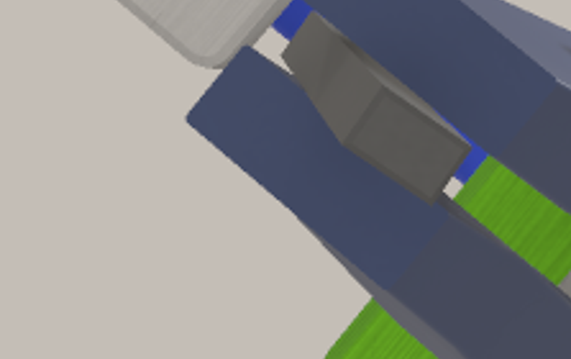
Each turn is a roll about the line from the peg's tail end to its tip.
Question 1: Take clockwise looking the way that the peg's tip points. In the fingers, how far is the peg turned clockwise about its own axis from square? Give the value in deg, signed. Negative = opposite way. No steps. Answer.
4
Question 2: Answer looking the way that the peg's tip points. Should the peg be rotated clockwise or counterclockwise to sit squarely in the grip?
counterclockwise
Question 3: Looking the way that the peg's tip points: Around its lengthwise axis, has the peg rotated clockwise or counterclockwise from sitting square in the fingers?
clockwise
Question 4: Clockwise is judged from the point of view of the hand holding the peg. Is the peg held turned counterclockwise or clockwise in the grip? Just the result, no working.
clockwise
